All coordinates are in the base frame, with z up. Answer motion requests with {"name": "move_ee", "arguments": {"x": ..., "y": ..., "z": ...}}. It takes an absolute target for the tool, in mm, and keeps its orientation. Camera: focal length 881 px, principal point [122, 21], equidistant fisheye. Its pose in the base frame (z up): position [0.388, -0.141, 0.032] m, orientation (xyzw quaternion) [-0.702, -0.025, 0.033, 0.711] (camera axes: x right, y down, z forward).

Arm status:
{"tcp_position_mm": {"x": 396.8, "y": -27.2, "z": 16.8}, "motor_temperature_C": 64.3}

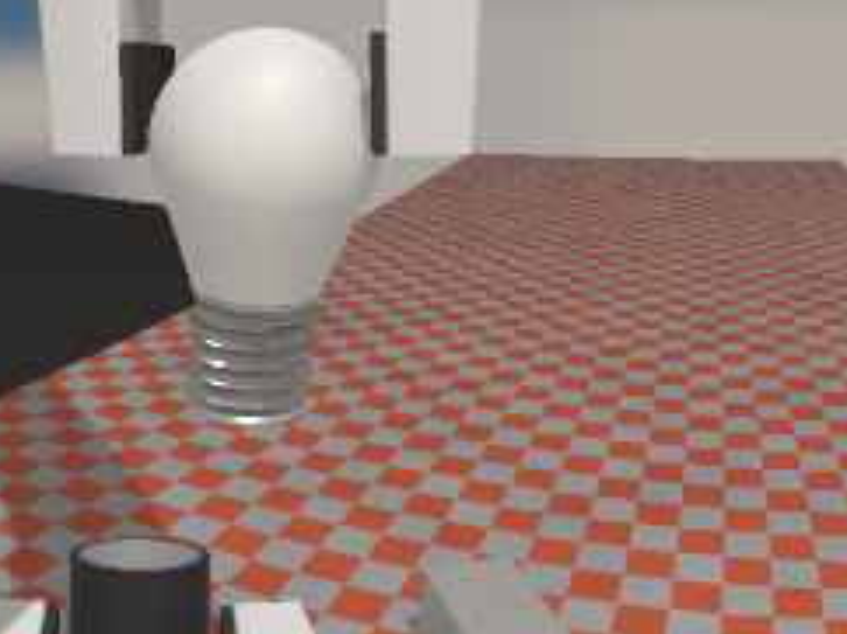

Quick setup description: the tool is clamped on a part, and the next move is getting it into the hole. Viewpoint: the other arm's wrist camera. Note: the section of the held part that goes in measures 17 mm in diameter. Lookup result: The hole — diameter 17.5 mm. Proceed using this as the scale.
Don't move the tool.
{"name": "move_ee", "arguments": {"x": 396.8, "y": -27.2, "z": 16.8}}
